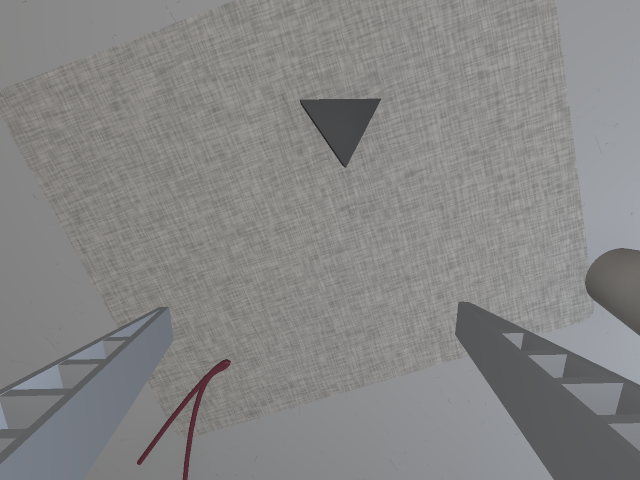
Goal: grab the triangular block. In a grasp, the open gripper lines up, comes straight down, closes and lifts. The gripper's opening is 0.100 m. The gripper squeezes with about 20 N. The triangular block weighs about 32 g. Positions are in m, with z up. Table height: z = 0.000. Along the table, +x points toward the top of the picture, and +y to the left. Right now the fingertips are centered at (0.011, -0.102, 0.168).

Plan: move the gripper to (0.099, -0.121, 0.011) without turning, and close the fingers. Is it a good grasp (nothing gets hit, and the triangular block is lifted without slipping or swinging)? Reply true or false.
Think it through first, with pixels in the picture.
Open fingertips: (271, 106) and (407, 105)
Their height above the table: 0.011 m
Way in: clear.
The fingers overlap it by 0.016 m from their tips.
Width at the pads: 0.055 m
Once gripped, the pads press on it head-on.
Weight: about 32 g
Center of mass: (340, 124), 0.013 m horizontally from the middle of where it's gripped
The pads can hold that.
Answer: true
